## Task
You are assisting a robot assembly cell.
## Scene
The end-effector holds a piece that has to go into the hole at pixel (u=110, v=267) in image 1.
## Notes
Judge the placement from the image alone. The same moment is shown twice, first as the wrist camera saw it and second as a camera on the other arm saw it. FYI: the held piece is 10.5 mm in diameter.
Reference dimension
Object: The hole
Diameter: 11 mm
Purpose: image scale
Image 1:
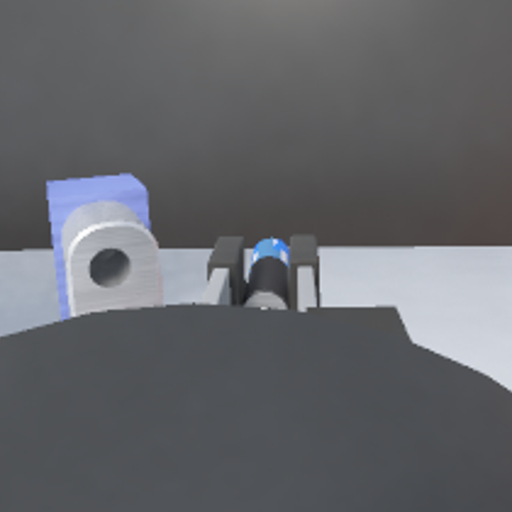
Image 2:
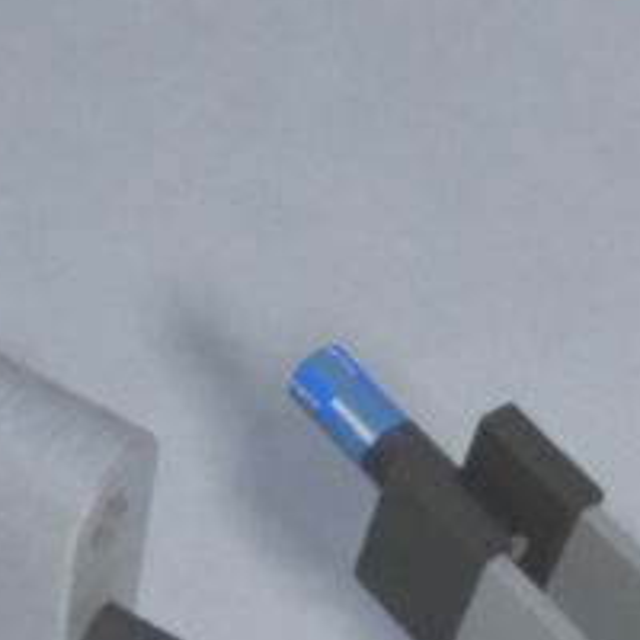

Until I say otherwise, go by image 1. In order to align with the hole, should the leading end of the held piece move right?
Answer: No

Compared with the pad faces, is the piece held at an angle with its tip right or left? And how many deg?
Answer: 0°

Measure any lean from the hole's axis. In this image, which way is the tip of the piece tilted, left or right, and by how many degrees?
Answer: Right, 21 degrees

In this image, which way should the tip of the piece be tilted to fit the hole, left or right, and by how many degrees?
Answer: Left, 21 degrees
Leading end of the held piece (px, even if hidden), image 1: (271, 255)
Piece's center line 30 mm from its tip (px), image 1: (267, 291)
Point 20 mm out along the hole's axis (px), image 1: (118, 289)
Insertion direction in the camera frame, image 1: [-0.37, -0.12, 0.92]
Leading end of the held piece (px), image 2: (313, 370)
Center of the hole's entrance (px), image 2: (110, 520)
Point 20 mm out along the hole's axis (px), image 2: (225, 582)
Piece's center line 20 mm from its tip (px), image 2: (395, 454)
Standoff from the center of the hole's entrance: 9.2 mm
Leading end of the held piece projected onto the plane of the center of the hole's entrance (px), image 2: (262, 345)
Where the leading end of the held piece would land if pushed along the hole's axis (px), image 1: (261, 248)
